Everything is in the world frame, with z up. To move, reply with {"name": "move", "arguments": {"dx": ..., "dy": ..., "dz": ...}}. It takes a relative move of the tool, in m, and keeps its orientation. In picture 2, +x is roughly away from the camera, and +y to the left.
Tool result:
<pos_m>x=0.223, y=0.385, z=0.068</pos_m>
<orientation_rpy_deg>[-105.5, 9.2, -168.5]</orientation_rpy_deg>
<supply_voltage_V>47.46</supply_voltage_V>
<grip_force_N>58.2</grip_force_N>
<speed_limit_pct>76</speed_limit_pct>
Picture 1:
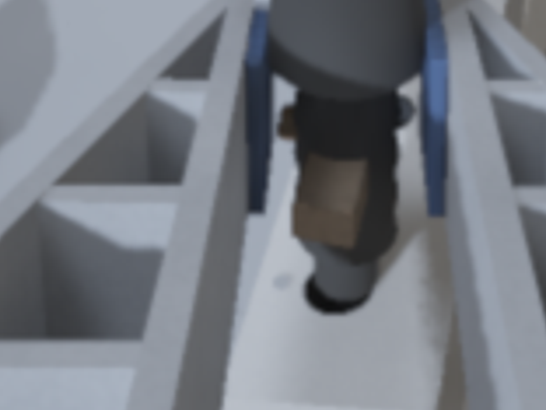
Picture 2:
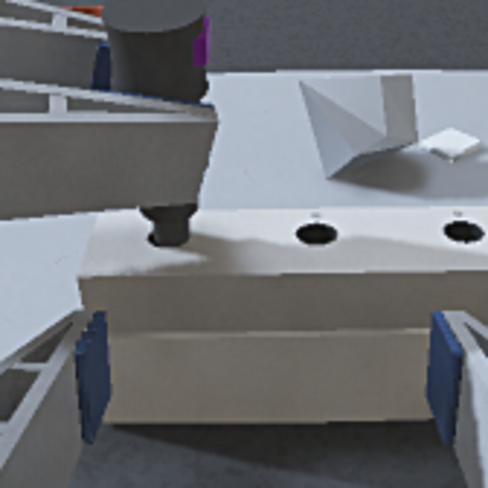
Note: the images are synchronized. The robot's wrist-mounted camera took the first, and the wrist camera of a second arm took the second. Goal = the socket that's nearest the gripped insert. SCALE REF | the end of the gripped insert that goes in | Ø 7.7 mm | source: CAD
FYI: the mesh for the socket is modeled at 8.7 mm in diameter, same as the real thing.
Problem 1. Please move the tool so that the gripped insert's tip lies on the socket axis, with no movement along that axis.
{"name": "move", "arguments": {"dx": 0.001, "dy": 0.001, "dz": 0.000}}
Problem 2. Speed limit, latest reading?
76%
